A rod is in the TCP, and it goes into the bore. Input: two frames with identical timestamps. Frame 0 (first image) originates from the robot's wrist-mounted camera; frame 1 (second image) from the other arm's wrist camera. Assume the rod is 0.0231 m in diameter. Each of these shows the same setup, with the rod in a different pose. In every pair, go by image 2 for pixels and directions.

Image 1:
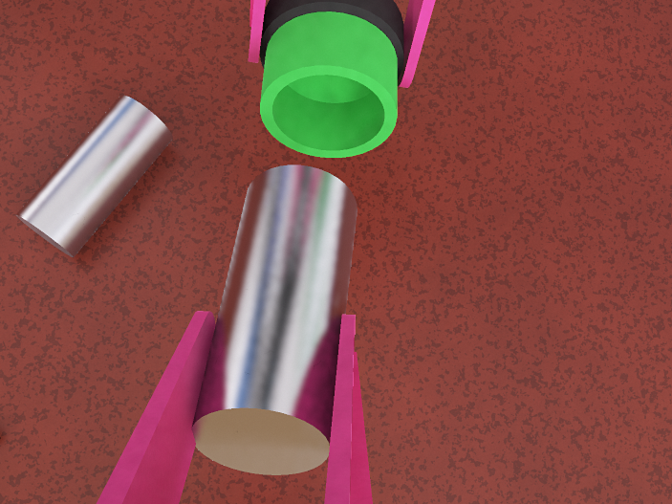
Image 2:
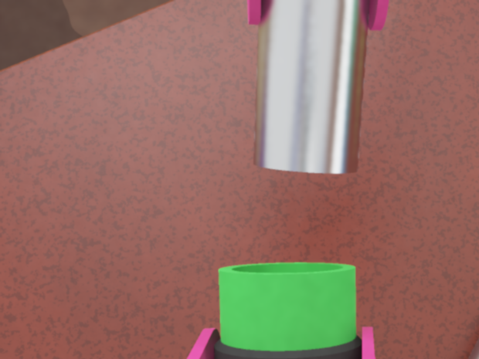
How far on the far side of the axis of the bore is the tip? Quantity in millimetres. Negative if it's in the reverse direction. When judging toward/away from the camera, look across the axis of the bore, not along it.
3
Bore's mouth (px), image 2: [287, 267]

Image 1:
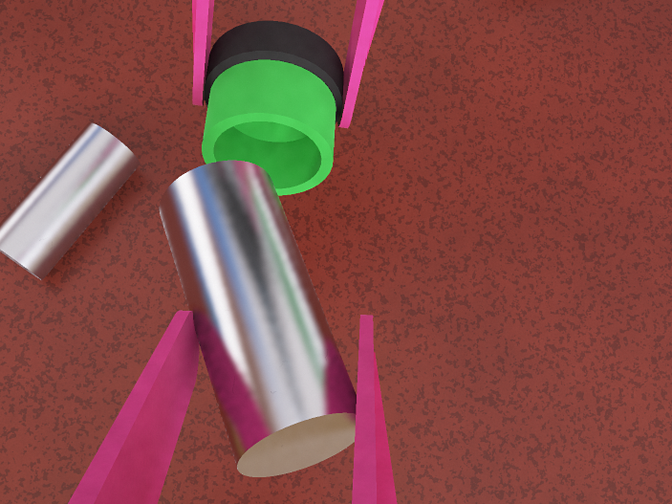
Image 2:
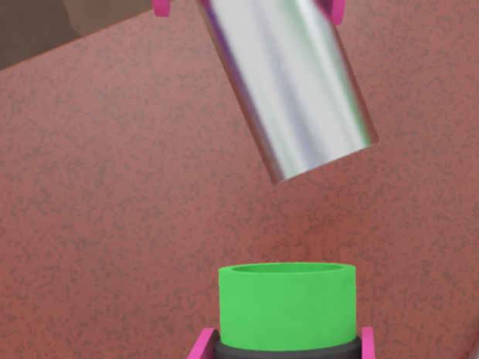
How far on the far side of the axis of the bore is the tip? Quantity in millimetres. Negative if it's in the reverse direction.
-13
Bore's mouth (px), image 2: [287, 267]

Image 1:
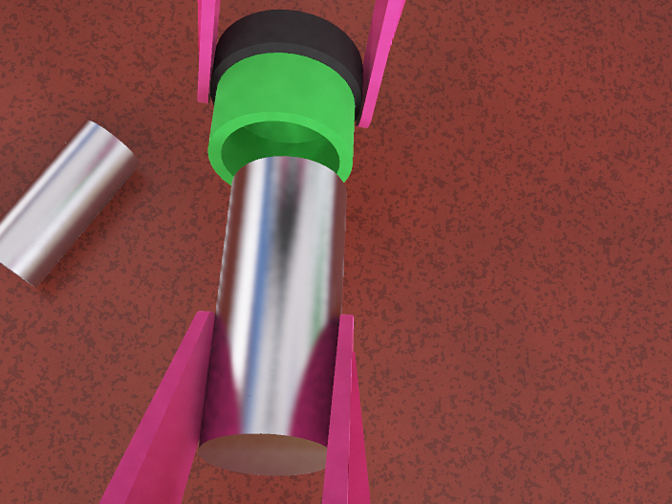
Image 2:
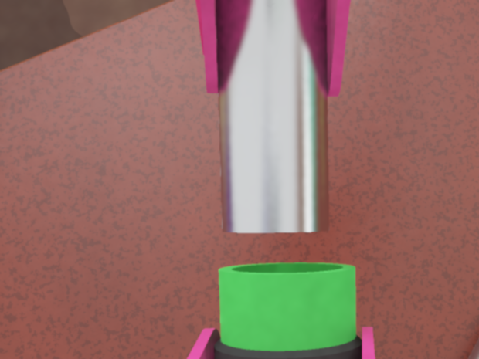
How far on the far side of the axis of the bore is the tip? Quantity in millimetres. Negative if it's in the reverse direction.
0
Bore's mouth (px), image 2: [287, 267]
